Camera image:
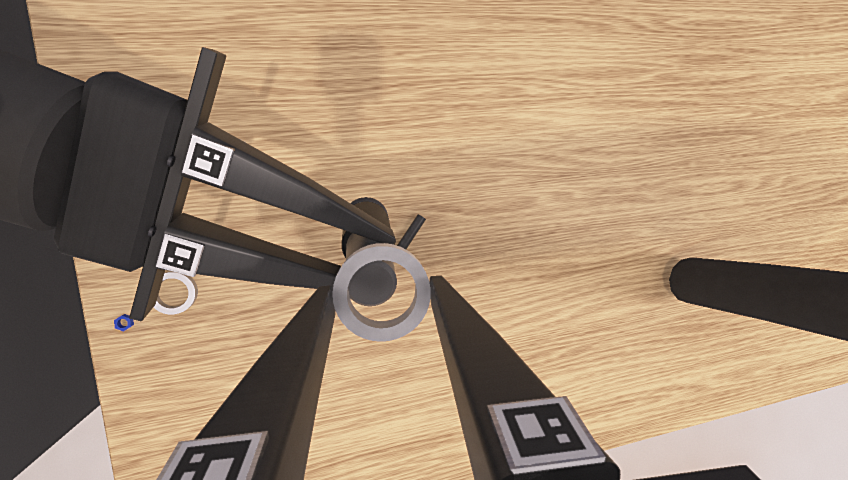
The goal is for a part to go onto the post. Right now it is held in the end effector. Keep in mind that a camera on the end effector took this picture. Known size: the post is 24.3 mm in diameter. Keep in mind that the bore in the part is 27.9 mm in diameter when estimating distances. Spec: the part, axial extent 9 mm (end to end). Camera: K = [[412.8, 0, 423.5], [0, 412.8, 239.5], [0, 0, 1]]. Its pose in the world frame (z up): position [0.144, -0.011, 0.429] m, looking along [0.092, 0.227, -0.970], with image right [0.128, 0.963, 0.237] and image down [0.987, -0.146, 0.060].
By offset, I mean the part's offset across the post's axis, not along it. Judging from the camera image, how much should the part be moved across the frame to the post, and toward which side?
4.7 mm toward the left
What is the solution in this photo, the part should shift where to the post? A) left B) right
A
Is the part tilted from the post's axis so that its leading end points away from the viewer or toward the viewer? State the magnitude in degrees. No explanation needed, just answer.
13° away
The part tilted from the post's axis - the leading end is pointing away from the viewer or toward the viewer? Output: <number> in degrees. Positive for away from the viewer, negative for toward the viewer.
13
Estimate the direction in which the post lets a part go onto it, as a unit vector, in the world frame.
[-0.28, 0.11, -0.95]
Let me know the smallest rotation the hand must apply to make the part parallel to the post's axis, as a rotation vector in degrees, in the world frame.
[-1, 13, 2]
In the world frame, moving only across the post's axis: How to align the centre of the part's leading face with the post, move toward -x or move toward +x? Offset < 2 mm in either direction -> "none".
+x
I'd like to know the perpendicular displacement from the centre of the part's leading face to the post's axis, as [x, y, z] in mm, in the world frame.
[5.0, -4.7, -2.0]
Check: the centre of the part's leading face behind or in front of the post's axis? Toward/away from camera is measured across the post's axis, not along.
in front
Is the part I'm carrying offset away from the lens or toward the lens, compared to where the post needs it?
It's offset toward the lens.
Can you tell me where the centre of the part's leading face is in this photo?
(382,289)
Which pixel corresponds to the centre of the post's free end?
(371,285)
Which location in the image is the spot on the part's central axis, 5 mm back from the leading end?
(382,292)
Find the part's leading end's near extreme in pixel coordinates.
(378,243)
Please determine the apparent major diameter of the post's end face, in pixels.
44
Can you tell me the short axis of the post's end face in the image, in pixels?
39
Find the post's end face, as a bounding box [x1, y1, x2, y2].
[348, 265, 393, 304]
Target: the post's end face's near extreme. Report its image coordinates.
(368,265)
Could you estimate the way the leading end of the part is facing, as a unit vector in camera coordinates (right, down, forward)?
[-0.10, -0.13, 0.99]
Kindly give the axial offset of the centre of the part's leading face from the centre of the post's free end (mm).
15.4
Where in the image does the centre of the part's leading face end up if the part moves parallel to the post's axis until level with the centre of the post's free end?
(380,273)
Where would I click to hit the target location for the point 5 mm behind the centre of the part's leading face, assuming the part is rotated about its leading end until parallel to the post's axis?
(382,294)
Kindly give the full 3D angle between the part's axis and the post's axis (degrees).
13
